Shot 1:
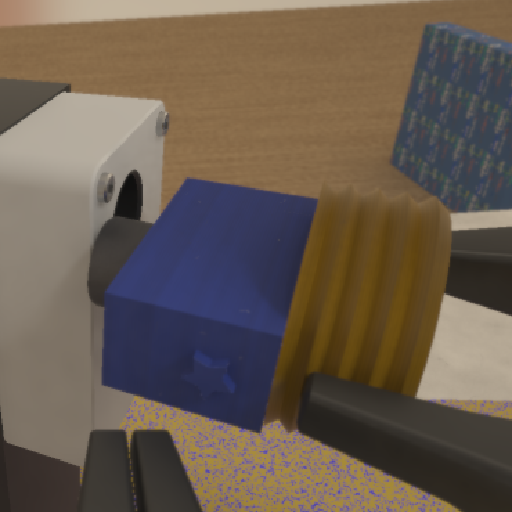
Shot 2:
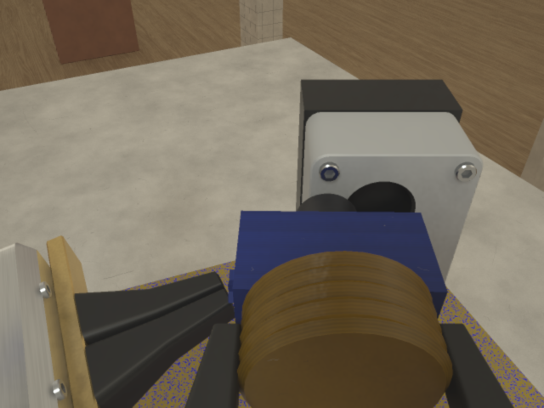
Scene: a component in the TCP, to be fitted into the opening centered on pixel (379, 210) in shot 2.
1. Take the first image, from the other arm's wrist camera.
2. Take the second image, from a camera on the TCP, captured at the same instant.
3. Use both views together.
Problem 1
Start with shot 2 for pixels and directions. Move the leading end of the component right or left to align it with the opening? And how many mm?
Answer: 16.7 mm right

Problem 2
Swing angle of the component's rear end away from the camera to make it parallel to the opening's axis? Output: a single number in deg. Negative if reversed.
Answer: -1

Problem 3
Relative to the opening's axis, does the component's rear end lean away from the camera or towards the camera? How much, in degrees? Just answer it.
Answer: 1° away
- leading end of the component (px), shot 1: (104, 260)
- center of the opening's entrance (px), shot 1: (127, 218)
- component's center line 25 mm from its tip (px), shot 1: (220, 286)
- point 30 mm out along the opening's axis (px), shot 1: (259, 240)
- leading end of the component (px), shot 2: (325, 216)
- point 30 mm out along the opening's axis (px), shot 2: (398, 281)
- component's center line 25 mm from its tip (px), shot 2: (331, 275)
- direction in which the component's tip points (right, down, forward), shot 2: [0.02, -0.65, 0.76]
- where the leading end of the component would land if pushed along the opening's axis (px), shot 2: (325, 215)
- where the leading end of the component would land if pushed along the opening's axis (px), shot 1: (102, 260)
